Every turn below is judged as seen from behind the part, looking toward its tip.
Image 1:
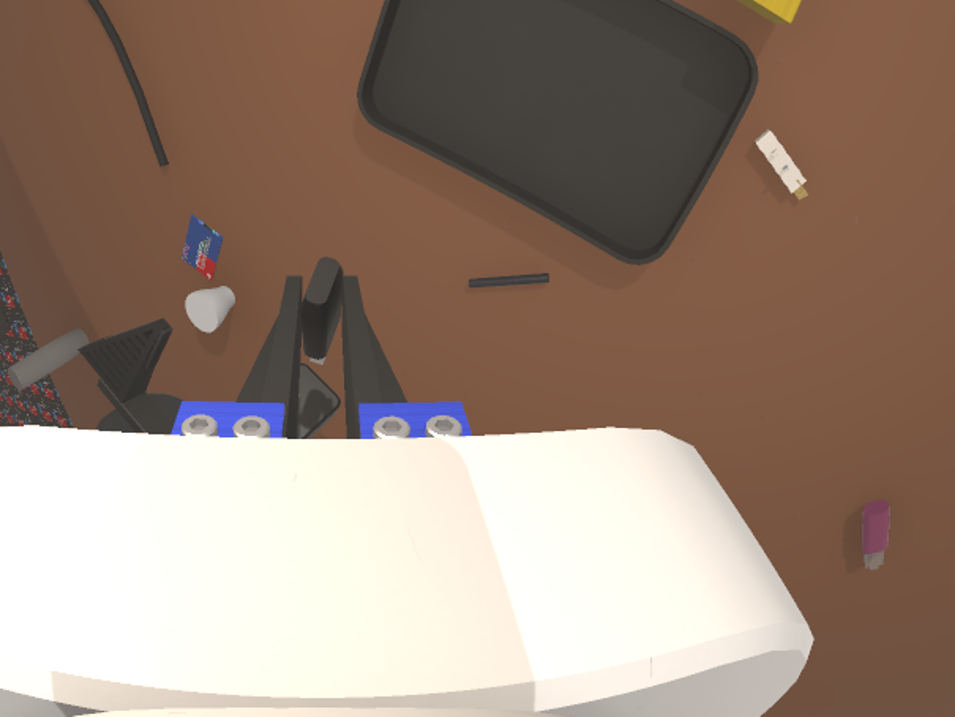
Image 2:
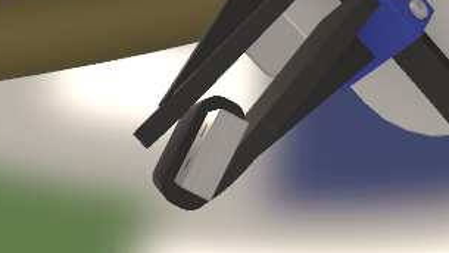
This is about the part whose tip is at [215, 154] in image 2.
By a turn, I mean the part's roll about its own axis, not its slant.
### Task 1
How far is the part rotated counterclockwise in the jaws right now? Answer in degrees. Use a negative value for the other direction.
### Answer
-19

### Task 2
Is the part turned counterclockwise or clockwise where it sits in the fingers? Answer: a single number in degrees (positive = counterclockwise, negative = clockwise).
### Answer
-19
